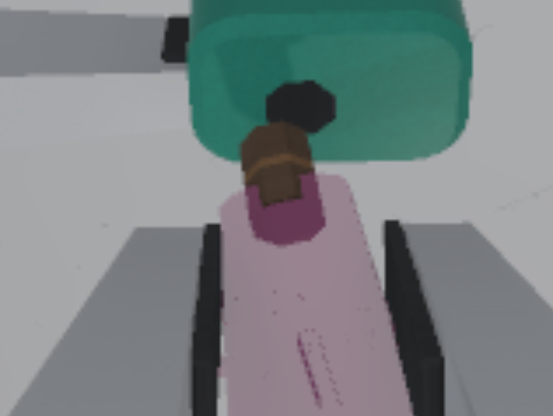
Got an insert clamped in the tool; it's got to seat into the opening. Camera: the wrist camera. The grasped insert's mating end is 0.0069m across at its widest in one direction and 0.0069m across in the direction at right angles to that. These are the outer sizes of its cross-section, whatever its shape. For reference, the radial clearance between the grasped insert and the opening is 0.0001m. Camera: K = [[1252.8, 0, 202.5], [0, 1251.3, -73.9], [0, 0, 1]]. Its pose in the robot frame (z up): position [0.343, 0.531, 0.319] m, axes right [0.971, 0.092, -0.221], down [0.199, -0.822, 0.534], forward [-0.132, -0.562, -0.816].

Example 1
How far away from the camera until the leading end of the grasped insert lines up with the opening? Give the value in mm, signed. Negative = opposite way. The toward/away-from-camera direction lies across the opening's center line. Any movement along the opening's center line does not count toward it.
-2.2
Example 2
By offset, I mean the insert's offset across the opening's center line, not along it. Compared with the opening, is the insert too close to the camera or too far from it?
Too far
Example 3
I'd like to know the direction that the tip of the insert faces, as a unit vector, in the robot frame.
[-0.31, 0.05, -0.95]
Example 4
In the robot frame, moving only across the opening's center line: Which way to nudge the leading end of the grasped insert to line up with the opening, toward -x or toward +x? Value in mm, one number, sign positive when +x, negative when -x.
+2.3
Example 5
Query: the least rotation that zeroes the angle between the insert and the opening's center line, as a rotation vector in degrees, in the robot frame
[-4, -7, 1]
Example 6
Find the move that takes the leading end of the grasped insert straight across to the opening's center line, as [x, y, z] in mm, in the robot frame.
[2.3, 2.6, -0.5]
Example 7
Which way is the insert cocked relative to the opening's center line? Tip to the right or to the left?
Left
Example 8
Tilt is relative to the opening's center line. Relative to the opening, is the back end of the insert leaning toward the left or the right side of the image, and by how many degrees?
Toward the right side, 6 degrees
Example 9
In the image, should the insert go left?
No
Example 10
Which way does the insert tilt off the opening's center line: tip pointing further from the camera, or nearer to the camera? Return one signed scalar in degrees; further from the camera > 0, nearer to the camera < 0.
-6
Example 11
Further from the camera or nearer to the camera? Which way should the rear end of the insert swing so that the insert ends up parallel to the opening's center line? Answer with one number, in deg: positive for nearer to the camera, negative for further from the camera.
+6
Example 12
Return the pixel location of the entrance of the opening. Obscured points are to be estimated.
(300, 108)
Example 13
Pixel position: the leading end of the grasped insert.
(274, 145)
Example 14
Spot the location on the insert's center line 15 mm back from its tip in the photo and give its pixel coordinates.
(295, 267)
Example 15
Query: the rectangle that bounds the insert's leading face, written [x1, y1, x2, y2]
[239, 120, 309, 169]
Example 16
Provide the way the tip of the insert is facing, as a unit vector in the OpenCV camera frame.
[-0.09, -0.61, 0.79]
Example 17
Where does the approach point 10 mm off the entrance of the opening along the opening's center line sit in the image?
(304, 177)
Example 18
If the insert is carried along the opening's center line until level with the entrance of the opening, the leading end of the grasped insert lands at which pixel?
(273, 125)
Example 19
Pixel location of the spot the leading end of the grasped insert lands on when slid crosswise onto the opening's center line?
(301, 127)
